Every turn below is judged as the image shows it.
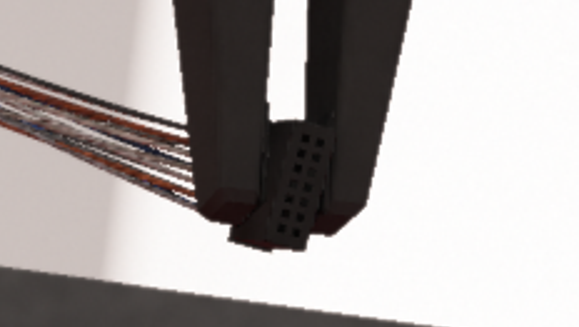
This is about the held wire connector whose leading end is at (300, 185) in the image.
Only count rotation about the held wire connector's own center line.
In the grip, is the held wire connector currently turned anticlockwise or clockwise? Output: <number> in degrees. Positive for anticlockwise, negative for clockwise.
-8.4
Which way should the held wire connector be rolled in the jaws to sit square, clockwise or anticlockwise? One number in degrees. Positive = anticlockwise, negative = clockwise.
8.4
